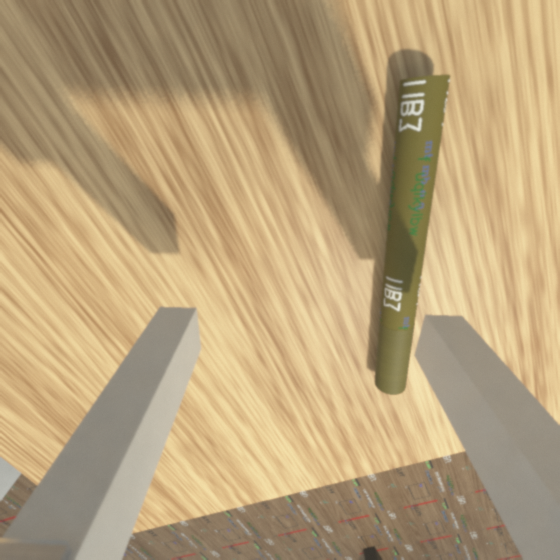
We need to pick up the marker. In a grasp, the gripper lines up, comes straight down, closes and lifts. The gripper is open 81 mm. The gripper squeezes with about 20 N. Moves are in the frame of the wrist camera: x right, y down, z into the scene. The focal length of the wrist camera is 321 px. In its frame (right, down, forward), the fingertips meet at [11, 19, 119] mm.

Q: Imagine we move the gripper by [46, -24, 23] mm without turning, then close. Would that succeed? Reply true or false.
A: true

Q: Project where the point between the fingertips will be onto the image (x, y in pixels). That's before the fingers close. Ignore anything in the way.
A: [406, 267]

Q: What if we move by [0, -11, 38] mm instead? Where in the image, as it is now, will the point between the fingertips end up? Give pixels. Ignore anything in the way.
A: [301, 295]

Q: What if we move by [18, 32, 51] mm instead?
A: [334, 376]

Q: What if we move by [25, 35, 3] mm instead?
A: [374, 421]

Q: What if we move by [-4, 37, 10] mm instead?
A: [295, 420]

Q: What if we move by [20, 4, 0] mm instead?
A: [362, 341]

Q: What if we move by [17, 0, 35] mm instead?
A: [338, 319]
